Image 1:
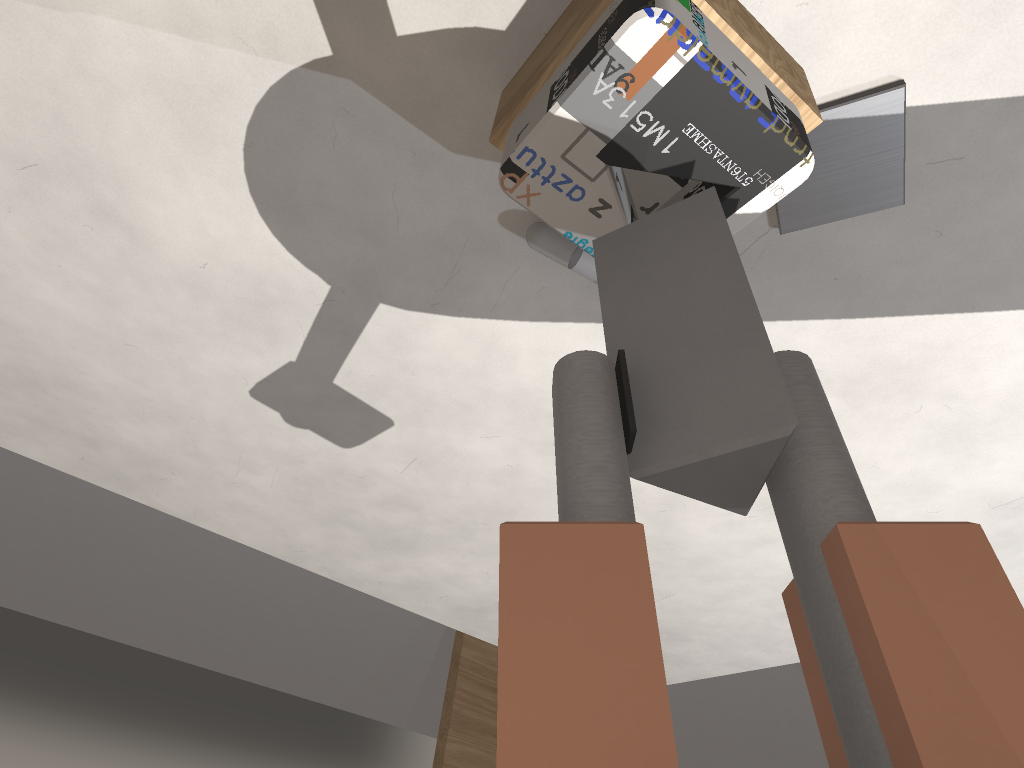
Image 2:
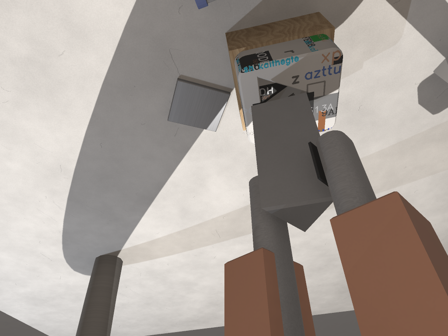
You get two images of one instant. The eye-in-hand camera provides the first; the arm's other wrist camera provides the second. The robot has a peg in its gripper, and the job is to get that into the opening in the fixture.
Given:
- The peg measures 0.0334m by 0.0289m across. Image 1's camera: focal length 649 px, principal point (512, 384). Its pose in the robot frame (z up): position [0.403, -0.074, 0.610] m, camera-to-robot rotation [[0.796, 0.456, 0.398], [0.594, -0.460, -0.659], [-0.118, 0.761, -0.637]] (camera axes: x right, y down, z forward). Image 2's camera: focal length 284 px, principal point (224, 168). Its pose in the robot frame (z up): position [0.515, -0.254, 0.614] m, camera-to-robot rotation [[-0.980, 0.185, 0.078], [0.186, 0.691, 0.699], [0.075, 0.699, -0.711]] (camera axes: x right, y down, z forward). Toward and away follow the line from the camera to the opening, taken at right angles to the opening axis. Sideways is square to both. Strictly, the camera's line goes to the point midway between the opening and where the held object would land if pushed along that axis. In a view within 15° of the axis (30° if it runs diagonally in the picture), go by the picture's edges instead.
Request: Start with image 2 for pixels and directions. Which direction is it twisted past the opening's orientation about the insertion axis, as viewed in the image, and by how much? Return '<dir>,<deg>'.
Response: counterclockwise,37
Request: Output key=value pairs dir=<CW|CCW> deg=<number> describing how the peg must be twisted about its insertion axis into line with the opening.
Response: dir=CW deg=37
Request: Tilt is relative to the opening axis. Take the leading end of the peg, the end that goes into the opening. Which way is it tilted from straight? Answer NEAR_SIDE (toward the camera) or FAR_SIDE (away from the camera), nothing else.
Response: NEAR_SIDE
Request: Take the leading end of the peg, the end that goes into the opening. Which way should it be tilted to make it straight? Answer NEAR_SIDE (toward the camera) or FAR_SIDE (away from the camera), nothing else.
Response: FAR_SIDE
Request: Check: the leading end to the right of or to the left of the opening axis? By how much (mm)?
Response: left, 0.2 mm
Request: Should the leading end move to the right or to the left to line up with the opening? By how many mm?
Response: right, 0.2 mm
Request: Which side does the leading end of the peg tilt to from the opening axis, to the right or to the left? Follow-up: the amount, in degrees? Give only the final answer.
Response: right, 6°
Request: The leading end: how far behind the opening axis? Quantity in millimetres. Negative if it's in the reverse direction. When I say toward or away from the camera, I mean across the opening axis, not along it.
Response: +0.1
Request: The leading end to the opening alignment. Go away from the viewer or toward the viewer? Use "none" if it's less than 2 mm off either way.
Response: none
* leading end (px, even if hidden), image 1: (663, 237)
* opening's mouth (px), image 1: (660, 209)
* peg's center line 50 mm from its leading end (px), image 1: (697, 377)
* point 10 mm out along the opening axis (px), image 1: (661, 230)
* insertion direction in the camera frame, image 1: [0.12, -0.76, 0.64]
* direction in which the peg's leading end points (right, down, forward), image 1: [0.00, -0.76, 0.65]
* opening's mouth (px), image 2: (276, 99)
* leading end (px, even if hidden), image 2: (280, 110)
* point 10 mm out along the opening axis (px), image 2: (279, 107)
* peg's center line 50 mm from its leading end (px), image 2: (292, 171)
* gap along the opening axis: 13.1 mm
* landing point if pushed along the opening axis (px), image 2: (276, 99)
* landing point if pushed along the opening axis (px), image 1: (661, 209)
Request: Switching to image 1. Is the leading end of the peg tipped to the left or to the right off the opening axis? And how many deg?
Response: left, 7°
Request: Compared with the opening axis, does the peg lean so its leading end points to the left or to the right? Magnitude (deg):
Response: left, 7°
